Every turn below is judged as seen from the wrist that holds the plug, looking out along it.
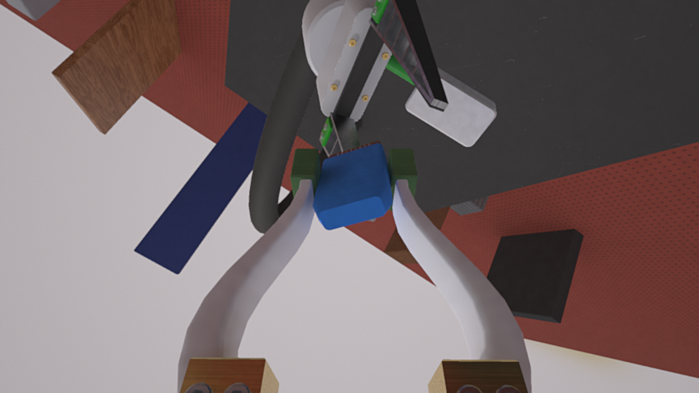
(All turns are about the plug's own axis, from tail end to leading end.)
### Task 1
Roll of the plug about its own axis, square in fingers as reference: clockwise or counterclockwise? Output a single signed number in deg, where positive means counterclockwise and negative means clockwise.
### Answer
+19
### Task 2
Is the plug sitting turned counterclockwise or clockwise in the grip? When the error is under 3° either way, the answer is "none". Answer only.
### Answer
Counterclockwise
